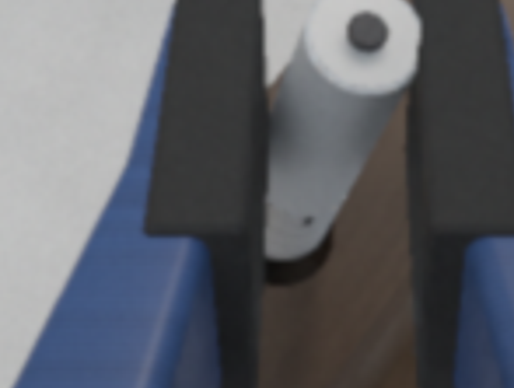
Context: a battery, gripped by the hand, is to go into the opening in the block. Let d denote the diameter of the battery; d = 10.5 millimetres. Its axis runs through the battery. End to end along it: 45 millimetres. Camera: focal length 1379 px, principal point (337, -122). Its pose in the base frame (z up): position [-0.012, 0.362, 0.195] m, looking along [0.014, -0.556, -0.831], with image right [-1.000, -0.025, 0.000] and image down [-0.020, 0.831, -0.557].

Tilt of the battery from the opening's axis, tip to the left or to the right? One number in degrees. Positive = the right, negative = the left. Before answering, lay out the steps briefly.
Tip at (281, 213)
30 mm back along its center line: (333, 102)
If it were straight, that would be at (270, 98)
The difference has a component of 62.7 px to the right
At about 10.76 px/mm, that's 62.7 / 10.76 = 5.8 mm
Its rear end leans asin(5.8 / 30) = 11° that way, so its tip points to the left
So: -11

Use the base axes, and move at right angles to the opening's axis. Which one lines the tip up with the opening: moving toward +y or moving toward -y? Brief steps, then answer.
Move to the right ≈ -0.2 mm, along [-0.99, -0.14, 0.00]
Move away from the viewer ≈ -1.3 mm, along [0.14, -0.99, 0.00]
y: -0.2 × -0.14 + -1.3 × -0.99 = 1.3 mm
So: +y

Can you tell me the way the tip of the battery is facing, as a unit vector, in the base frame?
[0.20, 0.00, -0.98]

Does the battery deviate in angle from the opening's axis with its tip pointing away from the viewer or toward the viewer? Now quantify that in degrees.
2° away

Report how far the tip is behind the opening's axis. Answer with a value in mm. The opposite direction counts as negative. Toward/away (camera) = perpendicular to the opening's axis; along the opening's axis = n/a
1.3

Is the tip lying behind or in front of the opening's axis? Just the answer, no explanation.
Behind
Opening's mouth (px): (281, 234)
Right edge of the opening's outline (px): (334, 228)
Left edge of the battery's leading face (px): (236, 215)
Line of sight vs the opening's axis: 19°
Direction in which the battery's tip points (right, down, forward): [-0.20, 0.54, 0.82]
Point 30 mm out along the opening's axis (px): (270, 125)
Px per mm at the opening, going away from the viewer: 8.7
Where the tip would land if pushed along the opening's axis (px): (282, 222)
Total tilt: 11°
